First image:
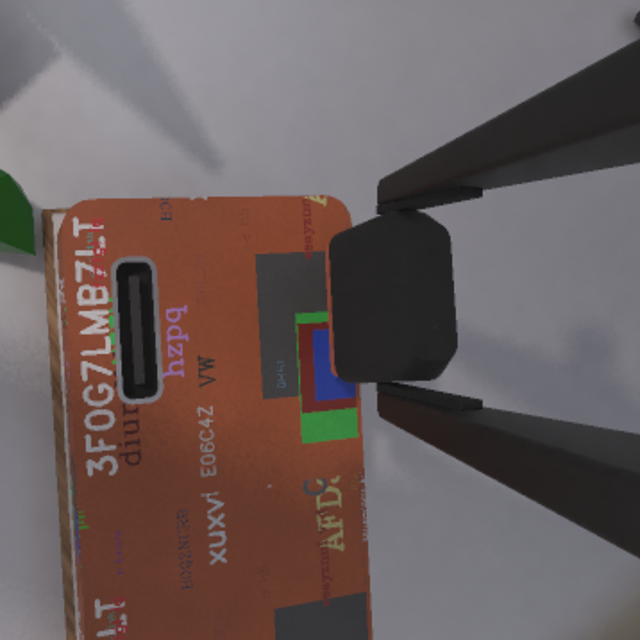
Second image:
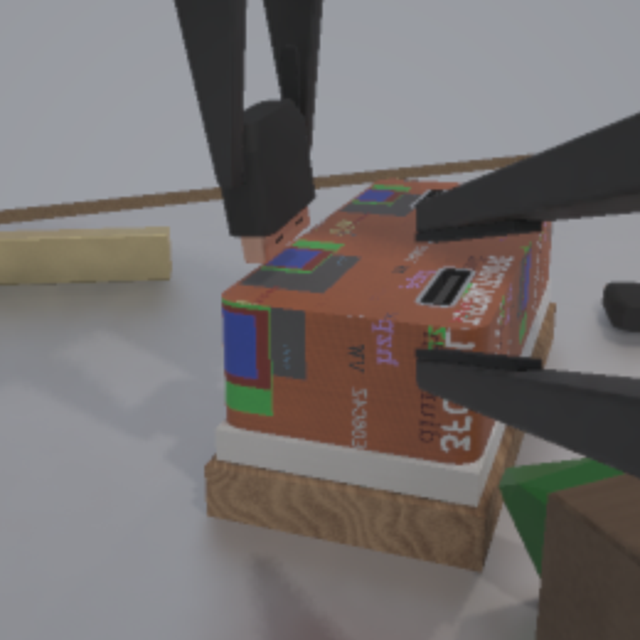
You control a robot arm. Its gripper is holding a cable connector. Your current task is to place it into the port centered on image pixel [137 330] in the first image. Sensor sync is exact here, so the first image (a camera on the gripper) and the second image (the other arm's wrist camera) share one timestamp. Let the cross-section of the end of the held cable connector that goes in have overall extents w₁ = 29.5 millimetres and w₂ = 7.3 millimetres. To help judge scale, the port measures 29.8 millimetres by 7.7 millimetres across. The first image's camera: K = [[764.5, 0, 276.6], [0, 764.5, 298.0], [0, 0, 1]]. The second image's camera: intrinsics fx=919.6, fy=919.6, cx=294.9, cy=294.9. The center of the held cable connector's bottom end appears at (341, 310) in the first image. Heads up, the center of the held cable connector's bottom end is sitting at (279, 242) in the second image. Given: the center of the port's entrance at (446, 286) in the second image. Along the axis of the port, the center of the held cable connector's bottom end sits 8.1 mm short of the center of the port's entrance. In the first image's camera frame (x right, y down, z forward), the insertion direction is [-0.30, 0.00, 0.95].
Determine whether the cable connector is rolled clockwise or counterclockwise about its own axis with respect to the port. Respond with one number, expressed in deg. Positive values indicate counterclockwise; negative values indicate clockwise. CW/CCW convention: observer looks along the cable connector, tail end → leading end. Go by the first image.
-3

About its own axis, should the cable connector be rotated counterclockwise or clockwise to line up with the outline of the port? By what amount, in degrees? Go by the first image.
Counterclockwise, 3 degrees

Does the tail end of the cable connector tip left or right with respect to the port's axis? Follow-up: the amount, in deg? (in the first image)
Right, 6 degrees

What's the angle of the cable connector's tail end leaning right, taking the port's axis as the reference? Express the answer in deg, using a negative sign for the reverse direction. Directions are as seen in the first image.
6

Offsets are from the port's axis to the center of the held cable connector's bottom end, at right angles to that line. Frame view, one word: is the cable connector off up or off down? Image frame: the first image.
up

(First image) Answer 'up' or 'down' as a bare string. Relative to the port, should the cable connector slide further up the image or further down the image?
down

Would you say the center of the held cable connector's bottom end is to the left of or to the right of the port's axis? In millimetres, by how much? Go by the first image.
Right, 45 mm

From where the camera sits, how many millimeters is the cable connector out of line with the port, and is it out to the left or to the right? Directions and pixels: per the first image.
45 mm, to the right

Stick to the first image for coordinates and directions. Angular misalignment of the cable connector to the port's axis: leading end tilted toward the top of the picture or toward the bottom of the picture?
Down

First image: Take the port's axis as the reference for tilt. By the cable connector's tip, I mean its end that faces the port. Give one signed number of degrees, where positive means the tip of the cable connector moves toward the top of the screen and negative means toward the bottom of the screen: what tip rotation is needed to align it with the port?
7
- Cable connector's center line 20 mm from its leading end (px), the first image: (388, 300)
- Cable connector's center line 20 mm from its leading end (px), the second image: (266, 169)
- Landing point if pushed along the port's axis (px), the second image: (279, 271)
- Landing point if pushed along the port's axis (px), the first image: (328, 310)

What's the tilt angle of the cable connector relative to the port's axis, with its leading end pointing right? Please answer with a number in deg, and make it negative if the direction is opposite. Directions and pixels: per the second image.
8

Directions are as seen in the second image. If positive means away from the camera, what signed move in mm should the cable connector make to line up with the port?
-11 mm
